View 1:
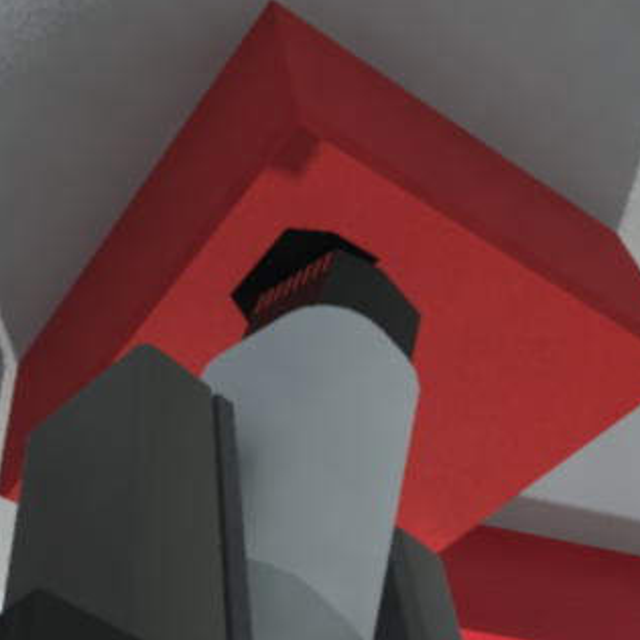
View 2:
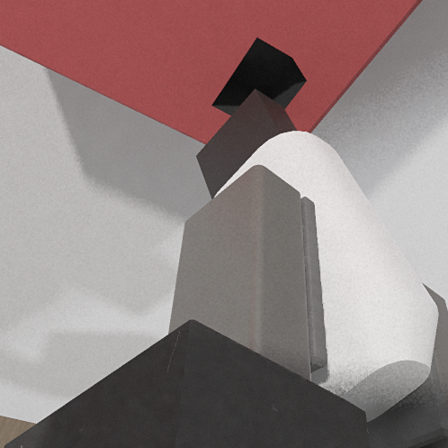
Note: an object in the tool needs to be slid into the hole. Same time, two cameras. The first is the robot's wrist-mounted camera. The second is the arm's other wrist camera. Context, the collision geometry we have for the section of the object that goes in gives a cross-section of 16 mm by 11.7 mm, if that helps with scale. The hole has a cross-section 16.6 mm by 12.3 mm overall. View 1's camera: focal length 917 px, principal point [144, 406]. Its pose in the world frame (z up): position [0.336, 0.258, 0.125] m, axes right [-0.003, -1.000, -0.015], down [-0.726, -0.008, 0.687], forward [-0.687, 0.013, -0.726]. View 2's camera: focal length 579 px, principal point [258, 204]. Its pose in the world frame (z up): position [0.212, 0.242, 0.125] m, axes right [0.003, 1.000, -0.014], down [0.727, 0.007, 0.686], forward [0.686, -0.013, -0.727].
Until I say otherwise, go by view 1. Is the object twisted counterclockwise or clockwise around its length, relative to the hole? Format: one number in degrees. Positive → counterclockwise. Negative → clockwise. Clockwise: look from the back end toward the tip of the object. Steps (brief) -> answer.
Across its tip, its midline runs from [297, 272] to [362, 344]
Matched to the hole, that would run from [289, 278] to [370, 339]
So it's rolled about 12° clockwise
=> -12
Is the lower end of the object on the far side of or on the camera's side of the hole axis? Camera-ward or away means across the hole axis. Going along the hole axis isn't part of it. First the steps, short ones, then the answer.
View 1: tip at [330, 309], hole at [297, 284]
View 2: tip at [248, 136], hole at [261, 88]
Let g be the gap along the axis, d the offset away from view 1's camera, and s the offset to the right in view 1
s ≈ 3.2 mm
In view 1 it looks 3.4 mm out along the axis: 0.6 g + 0.8 d - 0.02 s = 3.4
In view 2 it looks 8.4 mm out along the axis: 0.53 g - 0.81 d + 0.24 s = 8.4
Solving: g = 9.8 mm, d = -3.0 mm
=> camera's side
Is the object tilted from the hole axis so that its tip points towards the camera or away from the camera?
away
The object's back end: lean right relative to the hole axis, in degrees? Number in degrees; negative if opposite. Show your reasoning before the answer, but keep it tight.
Tip at [330, 309]
30 mm back along its center line: [268, 499]
If it were straight, that would be at [375, 515]
The difference has a component of 100.9 px left
At about 11.34 px/mm, that's 100.9 / 11.34 = 8.9 mm
Its back end leans asin(8.9 / 30) = 17° that way, so its tip points right
=> -17
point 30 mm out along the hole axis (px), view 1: [329, 462]
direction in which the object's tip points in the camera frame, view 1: [0.33, -0.64, 0.69]
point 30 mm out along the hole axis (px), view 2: [259, 198]
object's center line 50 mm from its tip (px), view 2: [369, 383]
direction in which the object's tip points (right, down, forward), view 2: [-0.30, -0.66, 0.69]
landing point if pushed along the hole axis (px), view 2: [249, 105]
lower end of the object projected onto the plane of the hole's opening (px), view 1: [319, 259]
